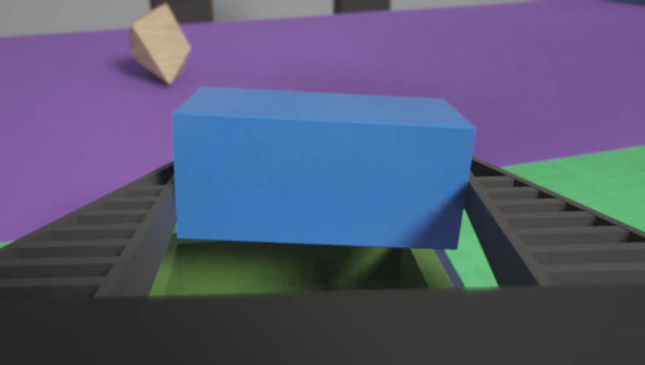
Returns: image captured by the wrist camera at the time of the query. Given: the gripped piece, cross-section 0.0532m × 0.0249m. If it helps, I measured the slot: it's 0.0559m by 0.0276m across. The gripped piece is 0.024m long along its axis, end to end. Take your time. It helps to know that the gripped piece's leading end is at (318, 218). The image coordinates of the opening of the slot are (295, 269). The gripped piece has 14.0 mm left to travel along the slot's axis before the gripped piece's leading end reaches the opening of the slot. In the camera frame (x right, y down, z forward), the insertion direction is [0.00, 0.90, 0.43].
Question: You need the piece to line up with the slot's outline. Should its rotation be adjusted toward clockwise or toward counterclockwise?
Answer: It should be adjusted toward counterclockwise.
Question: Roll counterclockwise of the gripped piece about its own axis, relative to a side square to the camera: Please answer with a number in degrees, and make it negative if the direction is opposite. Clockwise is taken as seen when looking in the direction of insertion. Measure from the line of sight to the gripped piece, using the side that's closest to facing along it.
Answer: 1.7
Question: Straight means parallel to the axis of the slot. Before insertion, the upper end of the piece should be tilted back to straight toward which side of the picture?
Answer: Left
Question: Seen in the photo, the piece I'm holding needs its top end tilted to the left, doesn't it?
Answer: Yes
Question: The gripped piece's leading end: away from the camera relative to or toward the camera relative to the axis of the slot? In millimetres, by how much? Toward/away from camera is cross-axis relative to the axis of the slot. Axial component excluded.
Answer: 2.0 mm toward
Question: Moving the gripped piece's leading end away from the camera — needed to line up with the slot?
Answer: yes
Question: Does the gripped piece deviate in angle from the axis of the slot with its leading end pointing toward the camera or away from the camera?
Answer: toward
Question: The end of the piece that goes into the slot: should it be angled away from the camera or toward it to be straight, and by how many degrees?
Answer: Away from the camera, 5.1°
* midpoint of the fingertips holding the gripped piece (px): (320, 163)
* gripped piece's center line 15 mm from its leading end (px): (321, 150)
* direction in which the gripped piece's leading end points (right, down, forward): [-0.05, 0.94, 0.35]
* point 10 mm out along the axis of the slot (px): (294, 230)
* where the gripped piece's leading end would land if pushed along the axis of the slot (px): (318, 273)
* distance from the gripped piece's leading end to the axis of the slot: 5.4 mm
